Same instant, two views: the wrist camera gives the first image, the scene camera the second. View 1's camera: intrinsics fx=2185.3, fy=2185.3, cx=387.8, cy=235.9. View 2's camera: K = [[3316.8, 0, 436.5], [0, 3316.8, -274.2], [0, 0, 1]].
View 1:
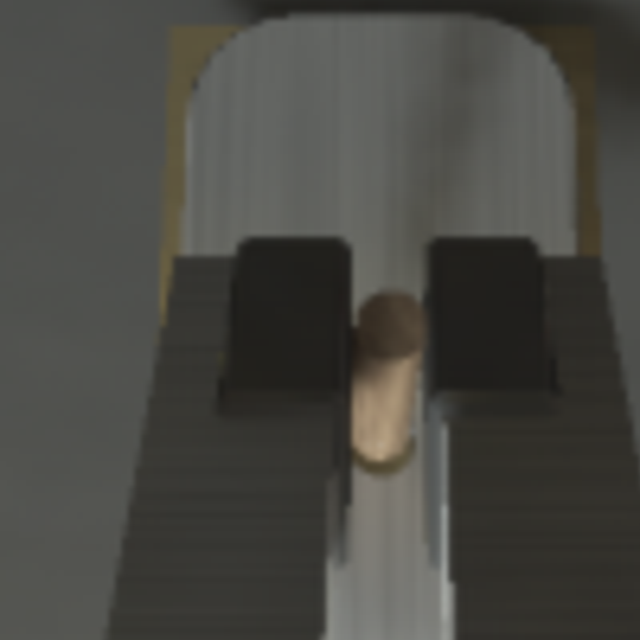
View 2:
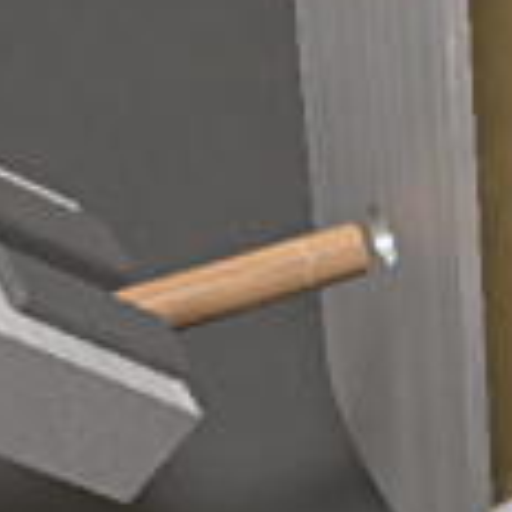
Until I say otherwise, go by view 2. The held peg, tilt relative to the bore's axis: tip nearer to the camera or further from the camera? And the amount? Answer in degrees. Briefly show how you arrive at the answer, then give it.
If it were straight, the held peg would be seen about 74° from end-on
It's seen about 72° from end-on
Its tail end leans 74 - 72 = 2° nearer to the camera, so its tip points further from the camera
Final answer: 2° further

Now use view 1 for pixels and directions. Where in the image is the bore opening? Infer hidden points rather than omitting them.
[381, 444]

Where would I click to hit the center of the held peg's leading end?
[379, 429]

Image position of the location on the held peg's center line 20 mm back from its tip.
[386, 365]

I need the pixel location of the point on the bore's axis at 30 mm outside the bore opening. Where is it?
[379, 311]

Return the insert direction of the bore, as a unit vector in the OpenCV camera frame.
[0.00, 0.35, 0.94]

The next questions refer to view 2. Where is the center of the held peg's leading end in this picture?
[357, 248]

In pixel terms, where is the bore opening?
[381, 234]

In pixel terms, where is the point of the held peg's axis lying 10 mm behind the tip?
[241, 283]

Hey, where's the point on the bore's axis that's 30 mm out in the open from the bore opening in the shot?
[31, 366]

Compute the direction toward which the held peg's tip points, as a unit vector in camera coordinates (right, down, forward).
[0.91, -0.22, 0.36]

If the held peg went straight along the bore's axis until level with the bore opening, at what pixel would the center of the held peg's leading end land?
[382, 239]

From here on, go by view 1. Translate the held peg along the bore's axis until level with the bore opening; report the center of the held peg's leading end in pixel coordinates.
[379, 437]

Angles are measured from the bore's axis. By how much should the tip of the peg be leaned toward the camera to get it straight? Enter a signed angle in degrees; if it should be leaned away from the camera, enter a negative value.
4°

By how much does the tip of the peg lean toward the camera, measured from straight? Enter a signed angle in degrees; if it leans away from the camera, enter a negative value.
-4°
